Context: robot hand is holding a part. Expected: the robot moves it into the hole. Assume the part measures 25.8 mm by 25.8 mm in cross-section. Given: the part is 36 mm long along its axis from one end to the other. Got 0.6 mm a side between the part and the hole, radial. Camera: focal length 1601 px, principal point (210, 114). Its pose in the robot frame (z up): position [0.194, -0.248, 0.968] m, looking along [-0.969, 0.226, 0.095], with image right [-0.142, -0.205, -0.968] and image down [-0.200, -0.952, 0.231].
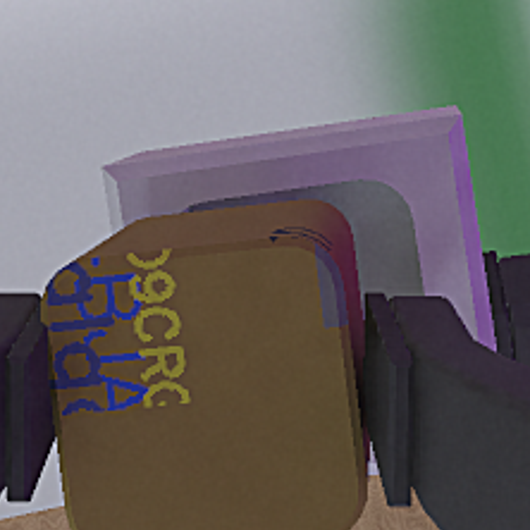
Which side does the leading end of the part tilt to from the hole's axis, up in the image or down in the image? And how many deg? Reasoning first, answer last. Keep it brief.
Leading end at (241, 328)
30 mm back along its center line: (209, 386)
If it were straight, that would be at (204, 387)
The difference has a component of 0.9 px up in the image
At about 11.36 px/mm, that's 0.9 / 11.36 = 0.1 mm
Its rear end leans asin(0.1 / 30) = 0° that way
Answer: 0 deg
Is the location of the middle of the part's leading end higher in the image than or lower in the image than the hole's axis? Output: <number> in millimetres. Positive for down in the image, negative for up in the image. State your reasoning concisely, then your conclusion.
Leading end at (241, 328), hole at (299, 314)
Gap along the axis ≈ 2.9 mm
Pushed straight in, it lands at (244, 323)
Its miss has a component of 9.9 px down in the image
Scale that way ≈ 9.25 px/mm
Offset = 9.9 / 9.25 = 1.1 mm
Answer: 1.1
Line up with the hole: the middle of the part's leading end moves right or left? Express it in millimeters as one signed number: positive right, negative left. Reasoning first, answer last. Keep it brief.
Leading end at (241, 328), hole at (299, 314)
Gap along the axis ≈ 2.9 mm
Pushed straight in, it lands at (244, 323)
Its miss has a component of 55.0 px left
Scale that way ≈ 9.27 px/mm
Offset = 55.0 / 9.27 = 5.9 mm
Answer: 5.9
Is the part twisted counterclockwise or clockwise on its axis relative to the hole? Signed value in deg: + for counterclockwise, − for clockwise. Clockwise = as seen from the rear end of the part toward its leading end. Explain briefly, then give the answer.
Across its leading end, its midline runs from (128, 340) to (356, 316)
Matched to the hole, that would run from (129, 343) to (355, 313)
So it's rolled about 2° clockwise
Answer: -2
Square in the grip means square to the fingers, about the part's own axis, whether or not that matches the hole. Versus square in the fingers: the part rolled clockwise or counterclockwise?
Counterclockwise
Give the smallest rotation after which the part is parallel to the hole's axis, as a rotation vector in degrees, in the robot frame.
[0, -1, 0]
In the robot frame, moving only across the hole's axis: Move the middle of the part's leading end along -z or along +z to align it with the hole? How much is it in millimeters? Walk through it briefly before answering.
Move right ≈ 5.9 mm, along [-0.02, -0.24, -0.97]
Move down in the image ≈ -1.1 mm, along [-0.24, -0.94, 0.23]
z: 5.9 × -0.97 + -1.1 × 0.23 = -6.0 mm
Answer: 6.0 mm -z
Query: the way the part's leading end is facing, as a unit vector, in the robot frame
[-0.97, 0.24, -0.02]
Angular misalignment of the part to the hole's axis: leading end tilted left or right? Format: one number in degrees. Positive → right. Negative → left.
-1
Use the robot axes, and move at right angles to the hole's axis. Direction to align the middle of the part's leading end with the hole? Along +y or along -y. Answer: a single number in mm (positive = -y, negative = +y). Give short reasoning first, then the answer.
Move right ≈ 5.9 mm, along [-0.02, -0.24, -0.97]
Move down in the image ≈ -1.1 mm, along [-0.24, -0.94, 0.23]
y: 5.9 × -0.24 + -1.1 × -0.94 = -0.4 mm
Answer: 0.4
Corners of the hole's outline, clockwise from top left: (157, 208), (406, 172), (443, 423), (195, 453)
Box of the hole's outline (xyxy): [157, 172, 443, 453]
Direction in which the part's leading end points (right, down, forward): [0.11, -0.04, 0.99]
